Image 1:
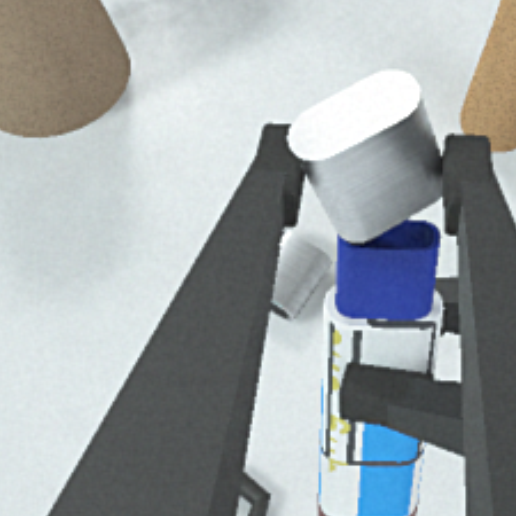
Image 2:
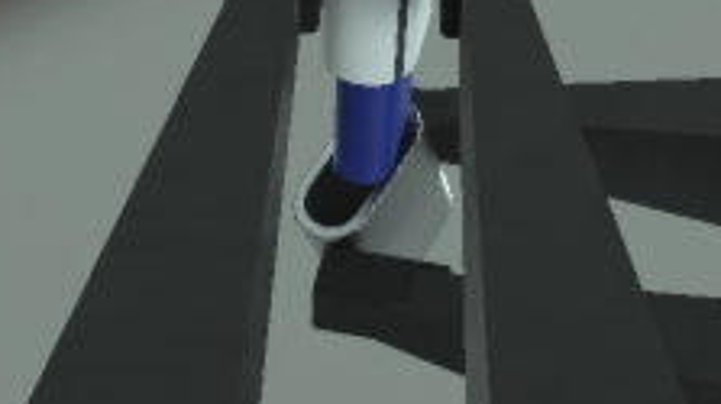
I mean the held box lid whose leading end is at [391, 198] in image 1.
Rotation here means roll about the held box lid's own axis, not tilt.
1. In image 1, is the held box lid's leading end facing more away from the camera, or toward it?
away

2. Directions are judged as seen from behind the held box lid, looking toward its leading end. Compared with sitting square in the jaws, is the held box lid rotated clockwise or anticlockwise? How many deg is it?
anticlockwise, 27°

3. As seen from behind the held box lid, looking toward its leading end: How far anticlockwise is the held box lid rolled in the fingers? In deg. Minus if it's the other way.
27

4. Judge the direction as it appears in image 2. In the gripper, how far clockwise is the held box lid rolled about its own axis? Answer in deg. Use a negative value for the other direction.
27
